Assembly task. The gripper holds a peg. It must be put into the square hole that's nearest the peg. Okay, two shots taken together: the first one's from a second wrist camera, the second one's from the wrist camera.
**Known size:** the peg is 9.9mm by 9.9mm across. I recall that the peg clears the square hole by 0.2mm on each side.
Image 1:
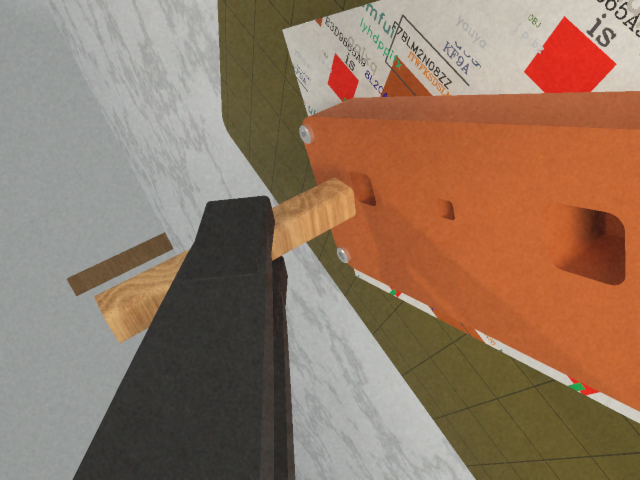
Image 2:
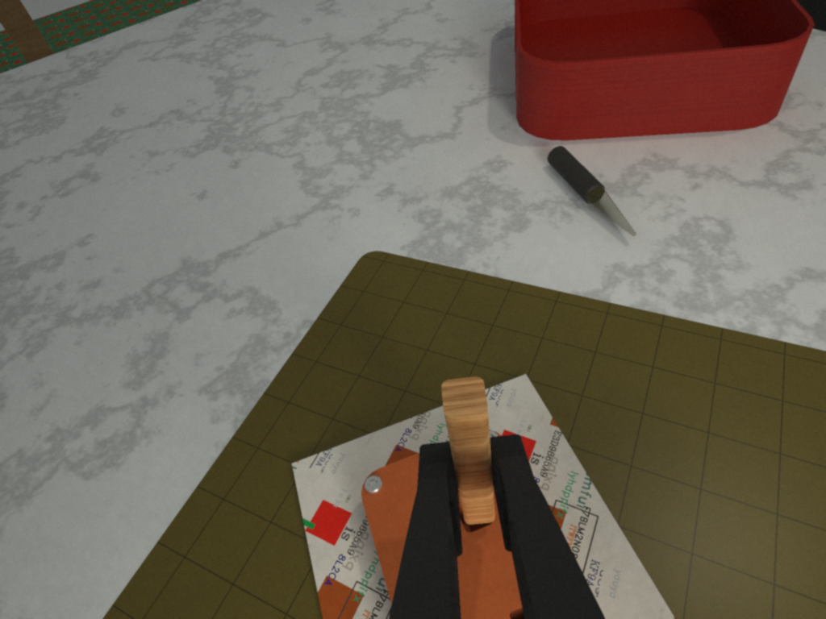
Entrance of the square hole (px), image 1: [362, 188]
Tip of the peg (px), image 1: [343, 196]
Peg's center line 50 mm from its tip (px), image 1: [181, 281]
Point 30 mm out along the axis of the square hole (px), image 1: [276, 233]
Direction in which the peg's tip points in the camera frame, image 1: [0.81, -0.45, 0.37]
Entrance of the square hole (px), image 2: [474, 513]
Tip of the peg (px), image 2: [478, 508]
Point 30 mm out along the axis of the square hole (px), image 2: [469, 477]
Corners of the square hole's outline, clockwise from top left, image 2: [455, 505], [482, 494], [495, 522], [466, 534]
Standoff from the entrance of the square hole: 8 mm
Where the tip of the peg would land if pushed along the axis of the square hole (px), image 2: [479, 516]
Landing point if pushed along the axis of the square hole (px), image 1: [364, 186]

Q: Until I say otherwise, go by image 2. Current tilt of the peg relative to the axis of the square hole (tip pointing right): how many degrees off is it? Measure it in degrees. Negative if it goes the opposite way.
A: 0

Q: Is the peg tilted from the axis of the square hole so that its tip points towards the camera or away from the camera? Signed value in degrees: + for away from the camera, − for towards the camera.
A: 0

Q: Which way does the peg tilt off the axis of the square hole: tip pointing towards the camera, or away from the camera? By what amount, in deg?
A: 0°

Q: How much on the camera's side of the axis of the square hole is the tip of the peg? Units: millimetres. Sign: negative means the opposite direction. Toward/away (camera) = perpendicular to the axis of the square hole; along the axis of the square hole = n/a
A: 1

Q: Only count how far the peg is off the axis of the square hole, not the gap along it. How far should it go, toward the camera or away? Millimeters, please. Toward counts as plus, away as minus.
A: -1 mm

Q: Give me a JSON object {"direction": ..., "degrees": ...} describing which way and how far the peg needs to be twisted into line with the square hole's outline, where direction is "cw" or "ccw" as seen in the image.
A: {"direction": "ccw", "degrees": 17}

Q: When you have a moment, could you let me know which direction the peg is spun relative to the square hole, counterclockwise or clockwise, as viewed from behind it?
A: Clockwise

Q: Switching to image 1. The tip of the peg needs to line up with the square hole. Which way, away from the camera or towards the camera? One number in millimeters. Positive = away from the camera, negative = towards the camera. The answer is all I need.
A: 2

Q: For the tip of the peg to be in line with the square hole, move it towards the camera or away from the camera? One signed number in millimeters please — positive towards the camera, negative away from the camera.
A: -2
